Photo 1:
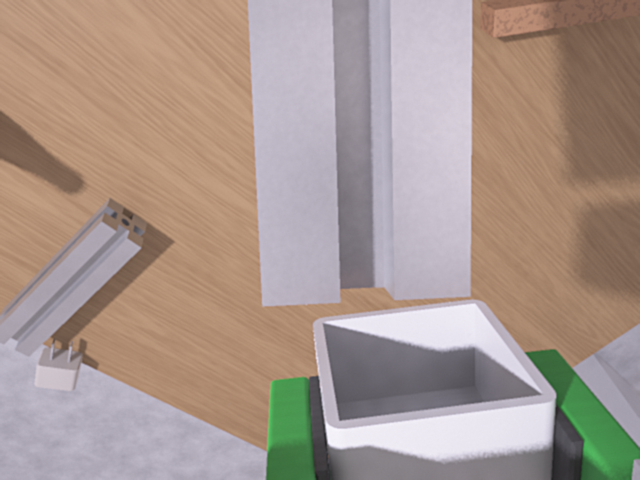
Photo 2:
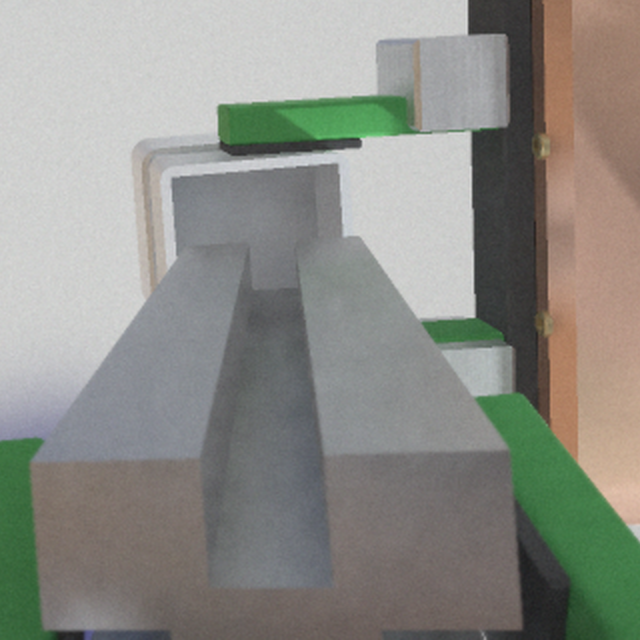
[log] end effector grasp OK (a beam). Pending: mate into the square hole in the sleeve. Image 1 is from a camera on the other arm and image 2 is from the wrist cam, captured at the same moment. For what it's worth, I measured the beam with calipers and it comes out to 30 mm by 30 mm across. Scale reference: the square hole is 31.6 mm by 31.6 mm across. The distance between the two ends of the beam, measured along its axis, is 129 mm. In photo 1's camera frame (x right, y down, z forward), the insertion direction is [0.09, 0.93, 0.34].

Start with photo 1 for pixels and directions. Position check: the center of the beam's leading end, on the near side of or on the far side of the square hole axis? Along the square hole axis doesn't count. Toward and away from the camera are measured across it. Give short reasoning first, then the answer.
Photo 1: tip at (354, 279), square hole at (417, 353)
Photo 2: tip at (277, 326), square hole at (260, 253)
Let g be the gap along the axis, d the offset away from photo 1's camera, and s the offset to the right in photo 1
s ≈ -10.1 mm
In photo 1 it looks 12.3 mm out along the axis: 0.85 g + 0.53 d + 0.03 s = 12.3
In photo 2 it looks 10.7 mm out along the axis: 0.26 g - 0.76 d - 0.59 s = 10.7
Solving: g = 15.4 mm, d = -1.0 mm
Answer: Near side

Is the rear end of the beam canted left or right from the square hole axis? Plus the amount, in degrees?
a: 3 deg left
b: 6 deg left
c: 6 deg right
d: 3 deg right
d

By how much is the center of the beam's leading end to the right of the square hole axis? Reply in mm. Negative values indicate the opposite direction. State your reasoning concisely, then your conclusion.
Tip at (354, 279), square hole at (417, 353)
Gap along the axis ≈ 15.5 mm
Pushed straight in, it lands at (360, 358)
Its miss has a component of 56.7 px left
Scale that way ≈ 5.64 px/mm
Offset = 56.7 / 5.64 = 10.1 mm
Answer: -10.1

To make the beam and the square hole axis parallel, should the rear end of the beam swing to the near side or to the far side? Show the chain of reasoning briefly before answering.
If it were straight, the beam would be seen about 66° from end-on
It's seen about 78° from end-on
Its rear end leans 78 - 66 = 12° to the far side, so its tip points to the near side
Answer: Near side
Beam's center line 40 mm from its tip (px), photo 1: (348, 33)
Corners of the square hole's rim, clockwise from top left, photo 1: (322, 322), (475, 303), (543, 394), (339, 421)
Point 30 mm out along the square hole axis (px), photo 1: (410, 191)
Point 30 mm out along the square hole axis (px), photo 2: (296, 286)
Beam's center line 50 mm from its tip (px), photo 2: (278, 394)
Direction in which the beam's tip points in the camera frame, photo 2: [0.17, -0.04, 0.98]
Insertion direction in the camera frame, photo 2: [-0.04, -0.10, 0.99]
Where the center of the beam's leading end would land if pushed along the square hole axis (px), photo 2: (260, 306)

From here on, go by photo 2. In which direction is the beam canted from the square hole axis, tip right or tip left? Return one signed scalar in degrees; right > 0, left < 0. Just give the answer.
12
